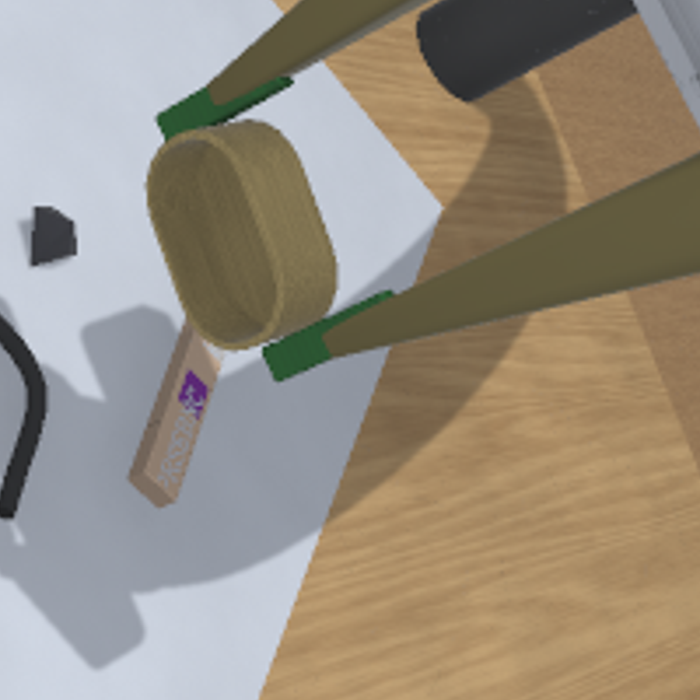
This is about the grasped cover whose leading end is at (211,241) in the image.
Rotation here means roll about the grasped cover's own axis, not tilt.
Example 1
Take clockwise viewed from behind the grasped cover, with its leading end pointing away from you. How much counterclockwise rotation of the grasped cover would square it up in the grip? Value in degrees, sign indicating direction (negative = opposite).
-4
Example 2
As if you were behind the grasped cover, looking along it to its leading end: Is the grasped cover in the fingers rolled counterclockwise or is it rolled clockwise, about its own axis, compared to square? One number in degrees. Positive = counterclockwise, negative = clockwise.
+4
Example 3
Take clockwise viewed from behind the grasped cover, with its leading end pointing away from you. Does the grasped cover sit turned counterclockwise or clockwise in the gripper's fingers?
Counterclockwise
